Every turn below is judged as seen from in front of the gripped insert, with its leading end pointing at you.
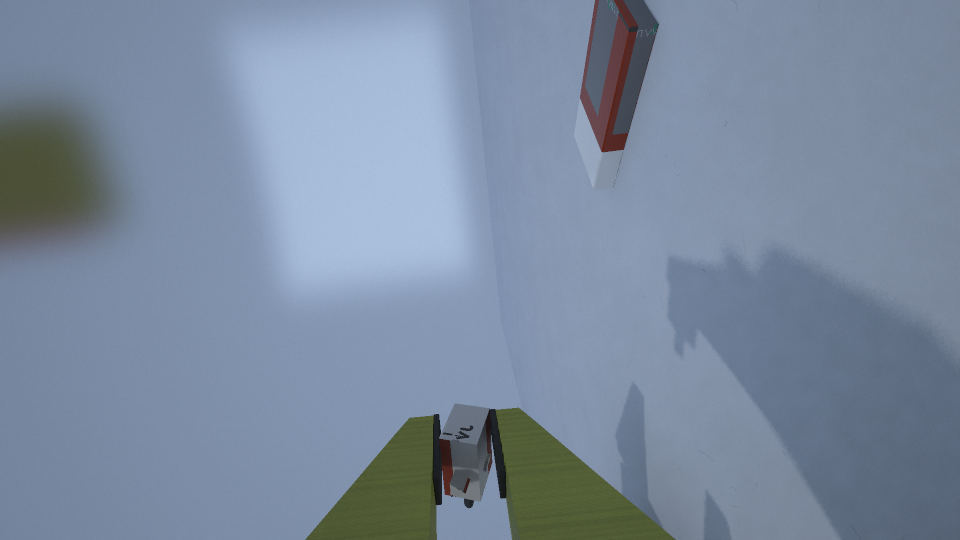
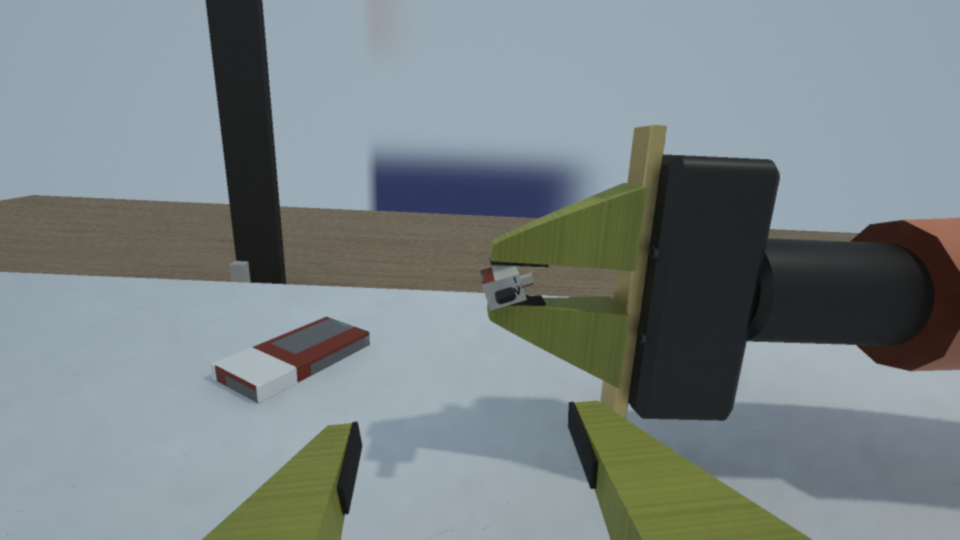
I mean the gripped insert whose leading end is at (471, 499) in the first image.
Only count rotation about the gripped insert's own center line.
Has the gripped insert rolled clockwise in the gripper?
no
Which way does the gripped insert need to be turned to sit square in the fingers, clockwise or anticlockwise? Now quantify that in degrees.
clockwise, 19 degrees
